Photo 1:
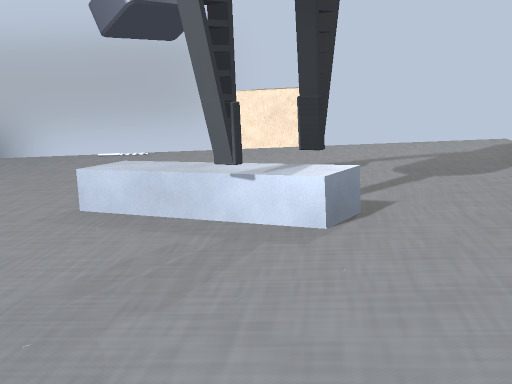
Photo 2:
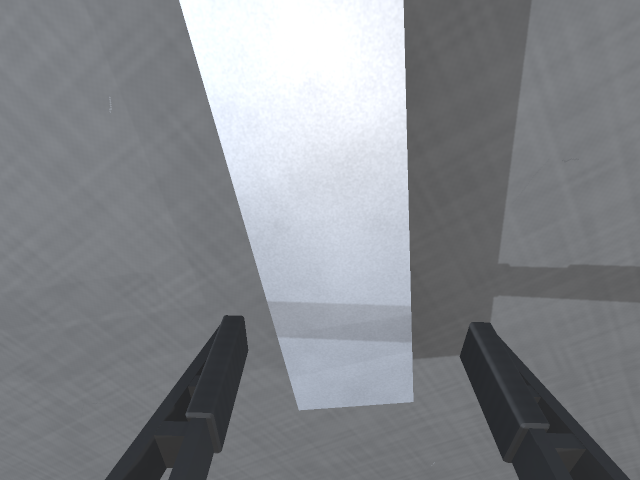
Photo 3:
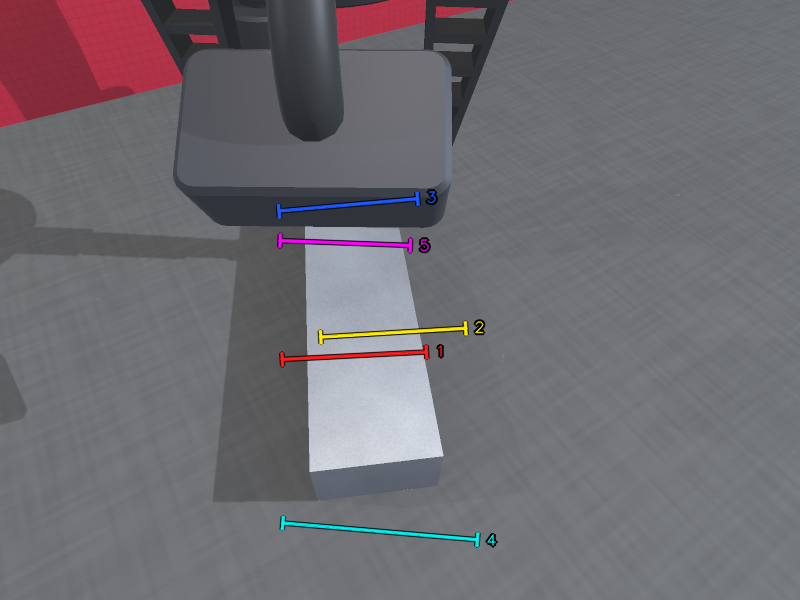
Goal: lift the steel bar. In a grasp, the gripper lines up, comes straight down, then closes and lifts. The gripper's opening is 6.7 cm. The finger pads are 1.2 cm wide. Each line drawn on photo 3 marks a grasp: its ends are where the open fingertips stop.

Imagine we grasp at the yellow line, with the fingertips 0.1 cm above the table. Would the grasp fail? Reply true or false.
true
